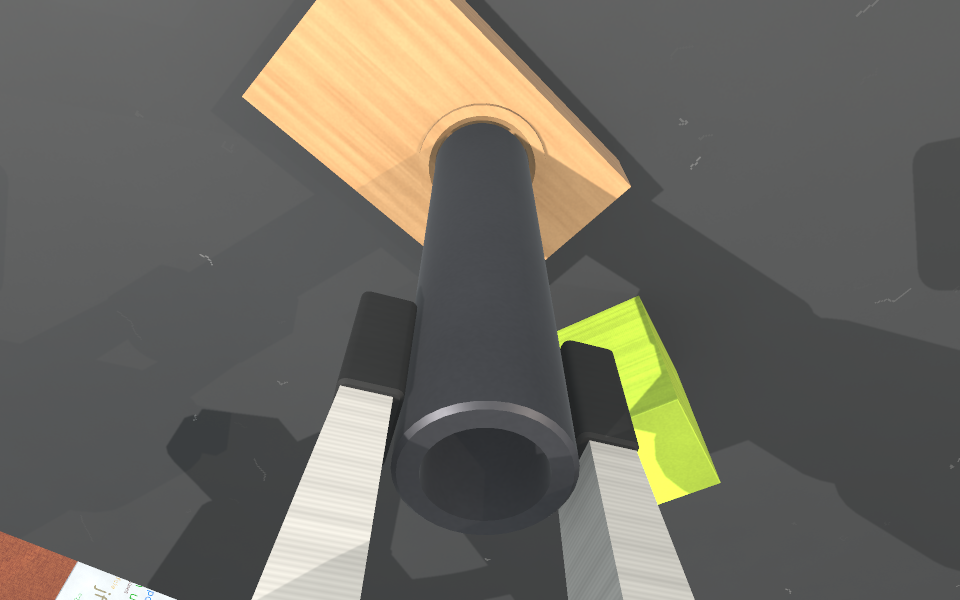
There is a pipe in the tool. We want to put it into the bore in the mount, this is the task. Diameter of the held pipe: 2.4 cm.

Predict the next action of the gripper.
It's lined up and straight, so guide it straight in.
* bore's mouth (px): [482, 168]
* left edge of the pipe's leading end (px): [435, 169]
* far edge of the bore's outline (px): [482, 211]
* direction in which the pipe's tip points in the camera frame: [0.00, -0.54, 0.84]
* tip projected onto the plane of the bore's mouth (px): [482, 168]
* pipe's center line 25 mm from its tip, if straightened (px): [482, 209]
